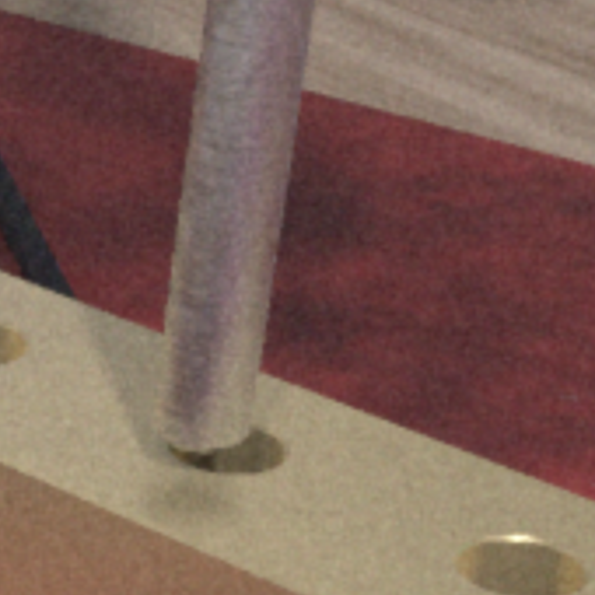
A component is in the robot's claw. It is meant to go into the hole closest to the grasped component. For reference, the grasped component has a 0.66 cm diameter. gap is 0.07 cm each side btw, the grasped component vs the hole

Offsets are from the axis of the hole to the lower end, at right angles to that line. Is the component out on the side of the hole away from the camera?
No
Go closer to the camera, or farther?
Farther.
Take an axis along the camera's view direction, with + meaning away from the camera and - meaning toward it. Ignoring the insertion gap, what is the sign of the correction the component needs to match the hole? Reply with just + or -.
+
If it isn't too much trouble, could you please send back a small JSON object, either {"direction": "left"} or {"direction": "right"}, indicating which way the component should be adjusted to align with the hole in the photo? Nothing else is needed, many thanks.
{"direction": "right"}
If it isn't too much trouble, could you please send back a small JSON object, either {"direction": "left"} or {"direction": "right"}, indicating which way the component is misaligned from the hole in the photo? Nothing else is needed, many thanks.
{"direction": "left"}
